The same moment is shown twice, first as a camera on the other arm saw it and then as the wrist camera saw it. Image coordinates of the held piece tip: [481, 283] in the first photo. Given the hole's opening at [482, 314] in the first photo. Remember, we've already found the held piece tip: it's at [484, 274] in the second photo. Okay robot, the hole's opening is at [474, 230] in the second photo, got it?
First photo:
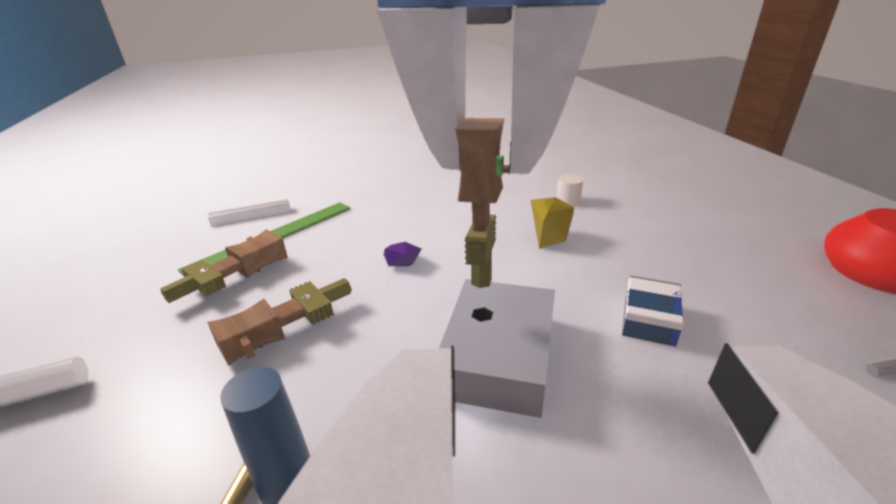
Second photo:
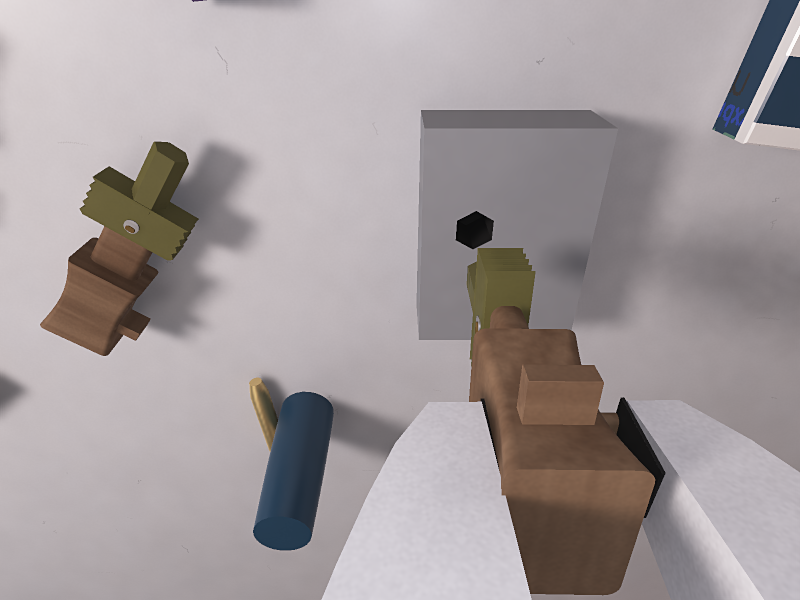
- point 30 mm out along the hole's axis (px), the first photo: [482, 270]
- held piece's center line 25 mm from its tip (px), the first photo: [481, 240]
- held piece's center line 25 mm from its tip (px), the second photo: [498, 319]
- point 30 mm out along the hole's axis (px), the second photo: [489, 278]
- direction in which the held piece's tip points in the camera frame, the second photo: [0.02, -0.47, 0.88]
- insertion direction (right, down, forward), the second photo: [-0.01, -0.54, 0.84]
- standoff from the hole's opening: 23.5 mm
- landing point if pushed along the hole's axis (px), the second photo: [473, 237]
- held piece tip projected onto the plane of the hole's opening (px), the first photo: [481, 317]

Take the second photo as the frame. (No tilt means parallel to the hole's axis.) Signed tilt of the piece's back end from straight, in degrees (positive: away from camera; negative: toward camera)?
-5.2°

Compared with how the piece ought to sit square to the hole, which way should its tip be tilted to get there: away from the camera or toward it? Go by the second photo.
Toward it

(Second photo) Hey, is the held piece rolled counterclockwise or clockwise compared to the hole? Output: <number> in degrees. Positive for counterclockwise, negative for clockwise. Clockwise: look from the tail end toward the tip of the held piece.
+0.4

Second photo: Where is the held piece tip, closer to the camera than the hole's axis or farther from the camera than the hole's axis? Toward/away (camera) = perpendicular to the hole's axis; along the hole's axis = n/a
farther

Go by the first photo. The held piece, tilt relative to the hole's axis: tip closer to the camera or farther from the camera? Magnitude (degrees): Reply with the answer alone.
5.2° closer

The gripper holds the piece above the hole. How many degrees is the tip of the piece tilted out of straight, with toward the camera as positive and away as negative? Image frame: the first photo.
+5.2°
